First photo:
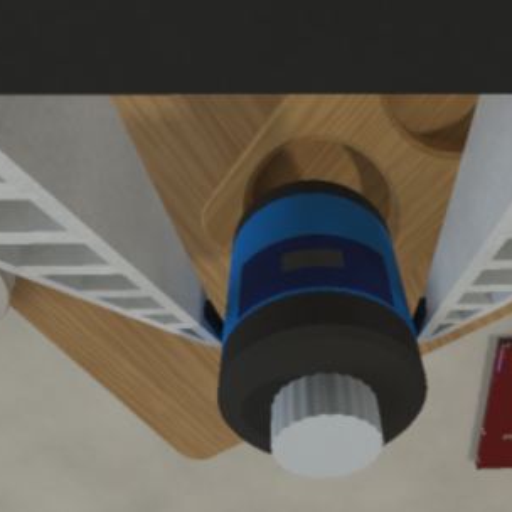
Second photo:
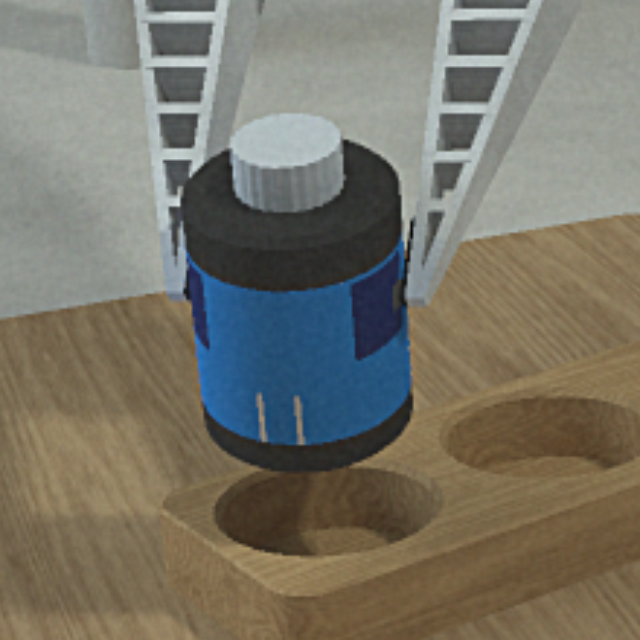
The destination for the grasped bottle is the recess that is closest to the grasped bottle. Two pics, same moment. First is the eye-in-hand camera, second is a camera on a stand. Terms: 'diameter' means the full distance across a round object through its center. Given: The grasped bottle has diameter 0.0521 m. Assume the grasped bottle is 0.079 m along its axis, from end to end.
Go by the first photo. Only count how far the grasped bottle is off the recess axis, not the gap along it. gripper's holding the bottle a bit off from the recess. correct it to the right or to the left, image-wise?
to the right

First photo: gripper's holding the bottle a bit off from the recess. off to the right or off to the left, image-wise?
to the left

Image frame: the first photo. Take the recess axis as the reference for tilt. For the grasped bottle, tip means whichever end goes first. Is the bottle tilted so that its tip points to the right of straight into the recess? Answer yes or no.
no

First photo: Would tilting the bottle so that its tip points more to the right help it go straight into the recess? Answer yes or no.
yes

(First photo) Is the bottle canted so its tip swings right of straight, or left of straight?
Left

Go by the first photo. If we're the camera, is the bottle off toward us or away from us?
away from us

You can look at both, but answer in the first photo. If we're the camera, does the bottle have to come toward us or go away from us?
toward us

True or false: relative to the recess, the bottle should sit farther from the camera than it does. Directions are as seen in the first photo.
False

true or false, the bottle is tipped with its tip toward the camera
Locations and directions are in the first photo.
true

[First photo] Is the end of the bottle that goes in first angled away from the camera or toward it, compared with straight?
toward
